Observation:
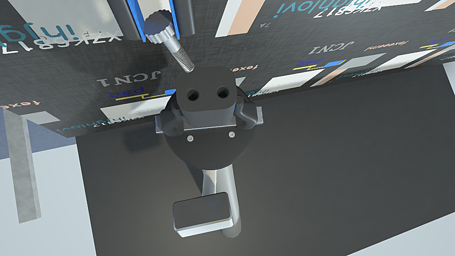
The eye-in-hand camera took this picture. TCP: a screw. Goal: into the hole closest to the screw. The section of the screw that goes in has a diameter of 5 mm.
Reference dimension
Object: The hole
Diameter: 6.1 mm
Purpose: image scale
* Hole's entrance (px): [192, 94]
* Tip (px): [189, 67]
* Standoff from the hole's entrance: 27.9 mm
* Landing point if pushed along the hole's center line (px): [194, 89]
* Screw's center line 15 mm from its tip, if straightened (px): [185, 51]
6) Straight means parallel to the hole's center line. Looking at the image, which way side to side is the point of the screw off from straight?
Right
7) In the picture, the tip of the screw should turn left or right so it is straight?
left
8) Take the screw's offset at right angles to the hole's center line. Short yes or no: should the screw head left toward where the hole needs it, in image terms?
Yes
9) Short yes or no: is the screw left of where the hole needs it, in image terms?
No
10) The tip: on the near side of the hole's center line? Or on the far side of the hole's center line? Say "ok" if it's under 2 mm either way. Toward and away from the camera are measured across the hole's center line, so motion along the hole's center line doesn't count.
Far side
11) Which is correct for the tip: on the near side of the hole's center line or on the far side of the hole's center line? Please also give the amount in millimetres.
Far side, 2.5 mm
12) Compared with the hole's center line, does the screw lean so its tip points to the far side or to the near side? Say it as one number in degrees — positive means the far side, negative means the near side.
-20.1
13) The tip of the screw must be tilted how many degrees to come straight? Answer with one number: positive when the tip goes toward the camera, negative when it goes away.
-20.1°
